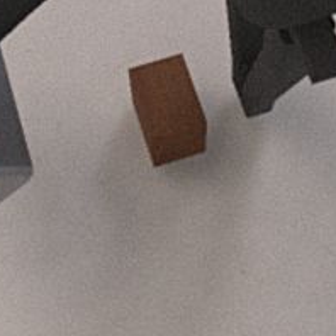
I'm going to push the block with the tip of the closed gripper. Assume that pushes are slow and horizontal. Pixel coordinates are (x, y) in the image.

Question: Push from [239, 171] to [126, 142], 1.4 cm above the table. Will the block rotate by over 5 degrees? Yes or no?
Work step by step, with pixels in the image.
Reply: In the image, it goes mostly left.
The center of mass is at [167, 111].
The push's line passes below the center of mass.
Pushing left, below the center of mass, turns it clockwise.
Answer: Yes
